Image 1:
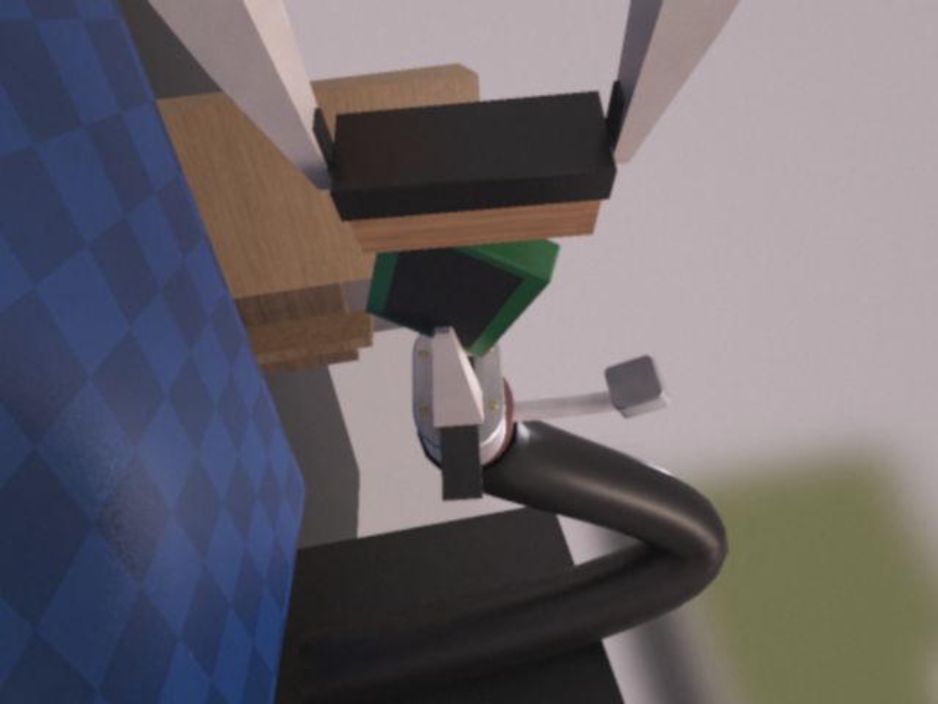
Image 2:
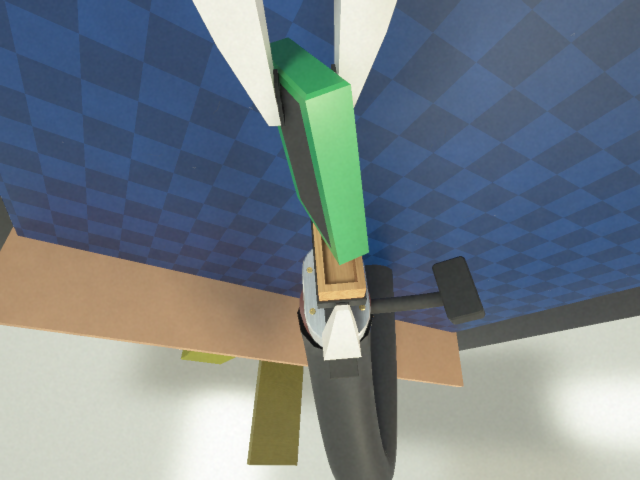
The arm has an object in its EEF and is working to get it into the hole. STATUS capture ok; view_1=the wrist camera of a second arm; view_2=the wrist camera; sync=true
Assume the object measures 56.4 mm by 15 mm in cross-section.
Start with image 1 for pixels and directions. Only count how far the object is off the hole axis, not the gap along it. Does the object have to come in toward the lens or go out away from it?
in

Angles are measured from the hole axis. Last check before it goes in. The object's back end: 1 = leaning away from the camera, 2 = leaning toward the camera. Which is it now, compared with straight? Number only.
1

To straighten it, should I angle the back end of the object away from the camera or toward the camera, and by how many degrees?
Toward the camera, 6.7 degrees

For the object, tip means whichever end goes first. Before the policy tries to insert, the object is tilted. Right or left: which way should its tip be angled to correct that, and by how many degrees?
Left, 18.0 degrees

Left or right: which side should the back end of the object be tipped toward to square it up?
Right

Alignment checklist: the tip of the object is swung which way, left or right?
right
